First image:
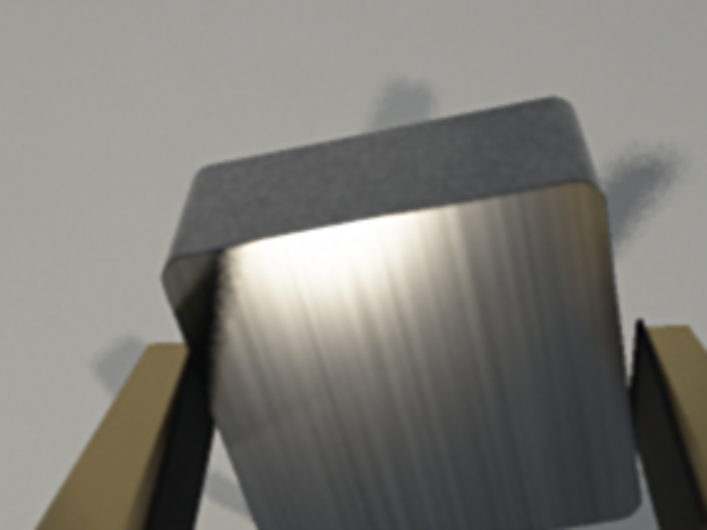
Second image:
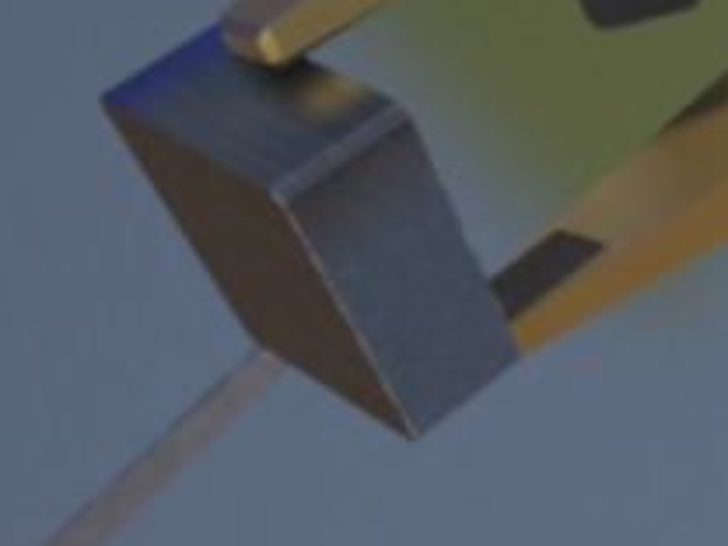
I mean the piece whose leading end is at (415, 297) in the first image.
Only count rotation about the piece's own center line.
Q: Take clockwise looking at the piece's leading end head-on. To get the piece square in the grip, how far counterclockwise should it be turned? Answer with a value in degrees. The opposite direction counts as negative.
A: 9.9
